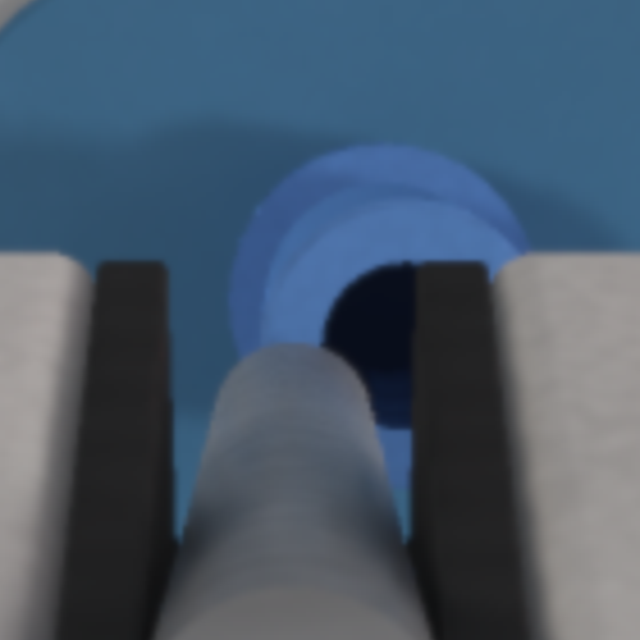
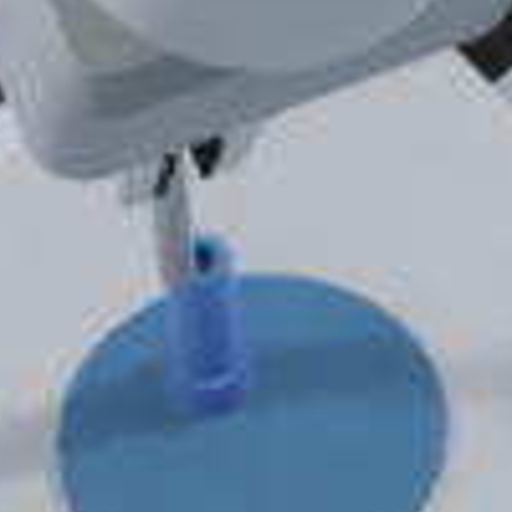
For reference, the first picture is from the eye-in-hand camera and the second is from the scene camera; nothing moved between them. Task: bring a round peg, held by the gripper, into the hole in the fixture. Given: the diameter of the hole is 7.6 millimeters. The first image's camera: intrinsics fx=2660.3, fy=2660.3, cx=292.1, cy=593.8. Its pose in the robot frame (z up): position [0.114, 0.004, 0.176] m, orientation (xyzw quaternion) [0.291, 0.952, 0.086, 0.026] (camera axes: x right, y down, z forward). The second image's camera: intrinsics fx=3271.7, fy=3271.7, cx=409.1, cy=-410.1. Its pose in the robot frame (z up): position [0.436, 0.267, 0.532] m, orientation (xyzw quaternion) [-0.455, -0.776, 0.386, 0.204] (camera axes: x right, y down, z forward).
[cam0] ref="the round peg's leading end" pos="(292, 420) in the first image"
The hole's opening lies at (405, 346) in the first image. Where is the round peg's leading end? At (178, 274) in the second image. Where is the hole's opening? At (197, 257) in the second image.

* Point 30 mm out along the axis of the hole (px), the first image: (442, 424)
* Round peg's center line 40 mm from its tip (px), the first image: (292, 576)
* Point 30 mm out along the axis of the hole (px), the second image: (184, 148)
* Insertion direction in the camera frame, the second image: [0.03, 0.79, 0.62]
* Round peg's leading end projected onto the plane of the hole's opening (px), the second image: (178, 279)
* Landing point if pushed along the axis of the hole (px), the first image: (292, 417)

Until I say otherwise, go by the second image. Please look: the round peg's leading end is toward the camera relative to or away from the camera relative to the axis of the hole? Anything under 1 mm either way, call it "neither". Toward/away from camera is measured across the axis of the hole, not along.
Toward
